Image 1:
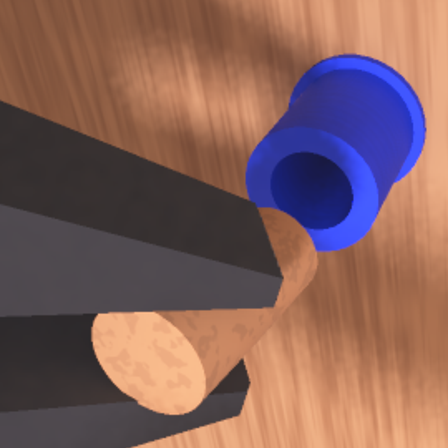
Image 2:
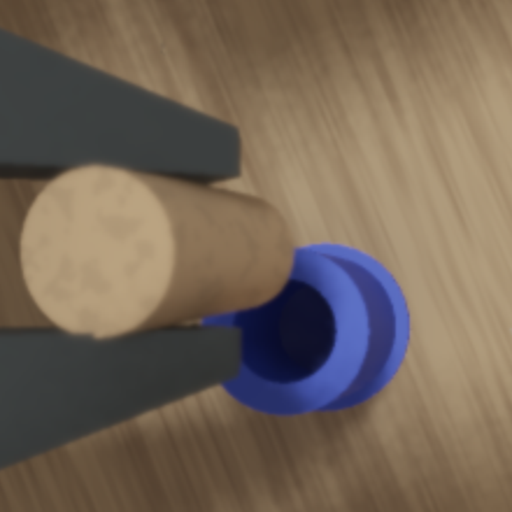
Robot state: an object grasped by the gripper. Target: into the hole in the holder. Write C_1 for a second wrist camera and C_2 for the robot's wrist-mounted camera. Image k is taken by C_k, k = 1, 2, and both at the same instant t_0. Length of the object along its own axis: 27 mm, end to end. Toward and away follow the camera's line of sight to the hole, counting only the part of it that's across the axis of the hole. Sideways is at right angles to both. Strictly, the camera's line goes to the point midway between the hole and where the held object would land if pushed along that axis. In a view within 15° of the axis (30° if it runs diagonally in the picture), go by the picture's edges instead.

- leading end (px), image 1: (276, 249)
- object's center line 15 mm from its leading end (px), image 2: (170, 251)
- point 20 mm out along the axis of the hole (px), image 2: (246, 334)
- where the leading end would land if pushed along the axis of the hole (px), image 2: (304, 262)
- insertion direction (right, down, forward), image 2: [0.03, 0.02, 1.00]
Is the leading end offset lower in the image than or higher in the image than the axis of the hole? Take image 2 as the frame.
higher
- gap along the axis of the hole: 32 mm
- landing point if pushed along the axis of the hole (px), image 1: (341, 151)
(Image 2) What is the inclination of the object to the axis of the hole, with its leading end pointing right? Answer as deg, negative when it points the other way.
11
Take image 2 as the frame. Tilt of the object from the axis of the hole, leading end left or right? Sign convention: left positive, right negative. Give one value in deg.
-11
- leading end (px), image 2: (240, 251)
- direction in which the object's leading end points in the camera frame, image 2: [0.22, -0.03, 0.97]
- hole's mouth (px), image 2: (284, 331)
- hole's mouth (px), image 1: (311, 191)
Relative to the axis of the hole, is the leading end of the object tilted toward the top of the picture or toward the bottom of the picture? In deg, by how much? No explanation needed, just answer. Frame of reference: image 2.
3° up
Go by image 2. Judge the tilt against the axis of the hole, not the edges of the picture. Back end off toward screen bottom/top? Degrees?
Toward screen bottom, 3°
